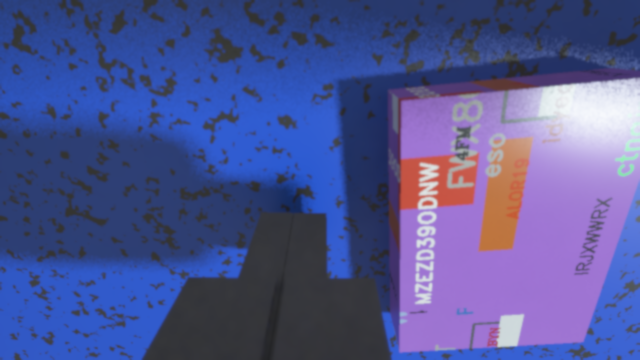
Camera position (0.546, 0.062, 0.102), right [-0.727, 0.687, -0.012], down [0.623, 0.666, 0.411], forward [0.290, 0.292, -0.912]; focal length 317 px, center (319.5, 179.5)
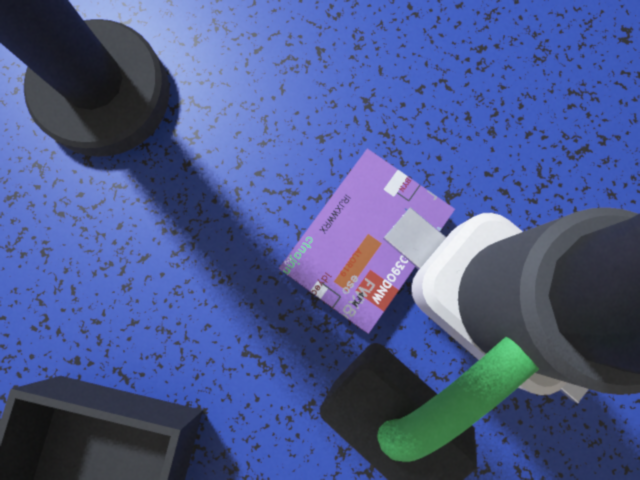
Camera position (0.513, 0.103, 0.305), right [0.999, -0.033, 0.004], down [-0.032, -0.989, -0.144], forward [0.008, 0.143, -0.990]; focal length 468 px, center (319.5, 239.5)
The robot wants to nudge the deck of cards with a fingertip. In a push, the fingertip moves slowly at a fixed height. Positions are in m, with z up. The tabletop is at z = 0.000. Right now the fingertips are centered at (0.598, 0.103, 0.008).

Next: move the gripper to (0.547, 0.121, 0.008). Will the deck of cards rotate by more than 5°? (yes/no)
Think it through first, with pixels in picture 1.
The push goes from (295, 239) to (447, 182).
In picture 1, it goes mostly right.
The center of mass is at (493, 226).
The push's line passes above the center of mass.
Pushing right, above the center of mass, turns it clockwise.
Answer: yes
